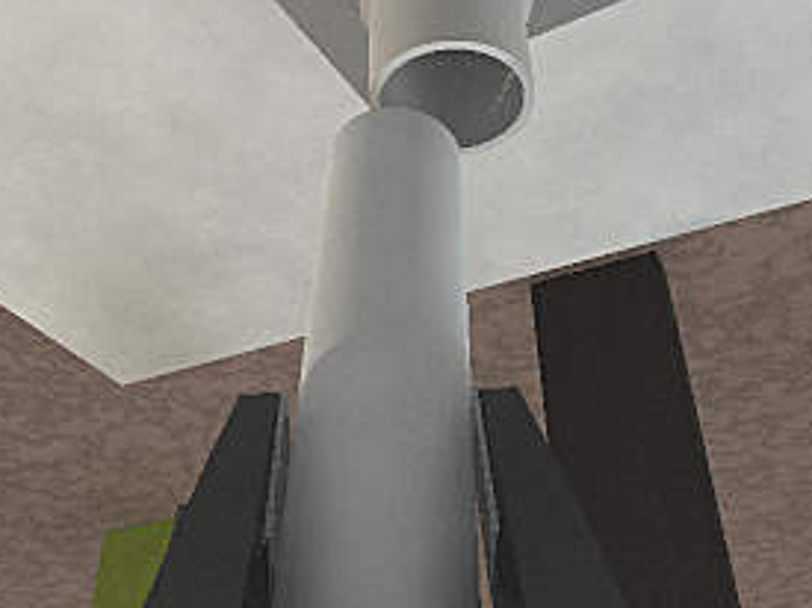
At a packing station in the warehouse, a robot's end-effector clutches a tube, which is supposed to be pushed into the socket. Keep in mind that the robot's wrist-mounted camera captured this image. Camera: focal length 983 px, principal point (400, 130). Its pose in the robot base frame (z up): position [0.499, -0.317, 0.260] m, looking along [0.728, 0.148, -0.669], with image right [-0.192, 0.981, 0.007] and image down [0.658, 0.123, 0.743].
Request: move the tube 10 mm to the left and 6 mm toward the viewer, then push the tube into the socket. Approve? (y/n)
No. That move goes the wrong way. Swing the tube's back end 11.2° away from the viewer, pivoting on its leading end. Move the tube 10 mm to the right and 6 mm toward the viewer. Then guide it straight in.

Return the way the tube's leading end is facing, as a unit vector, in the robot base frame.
[0.18, 0.07, -0.98]

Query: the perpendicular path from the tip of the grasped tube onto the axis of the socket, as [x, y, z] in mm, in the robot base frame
[-8.4, 8.0, 0.0]

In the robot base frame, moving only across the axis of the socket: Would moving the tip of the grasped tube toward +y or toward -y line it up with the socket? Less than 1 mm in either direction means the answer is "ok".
+y

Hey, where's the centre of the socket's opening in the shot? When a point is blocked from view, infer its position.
(451, 101)

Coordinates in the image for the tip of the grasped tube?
(394, 160)

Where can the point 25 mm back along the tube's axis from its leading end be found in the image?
(390, 267)

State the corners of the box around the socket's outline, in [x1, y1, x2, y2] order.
[379, 49, 524, 149]

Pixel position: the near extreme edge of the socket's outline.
(451, 48)

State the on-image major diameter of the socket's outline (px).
146

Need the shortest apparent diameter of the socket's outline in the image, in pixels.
100

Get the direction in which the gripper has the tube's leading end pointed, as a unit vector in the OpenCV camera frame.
[0.02, -0.60, 0.80]

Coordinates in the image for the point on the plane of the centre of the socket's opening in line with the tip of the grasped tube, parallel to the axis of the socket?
(394, 129)

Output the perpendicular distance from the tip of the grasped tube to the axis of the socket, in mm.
12
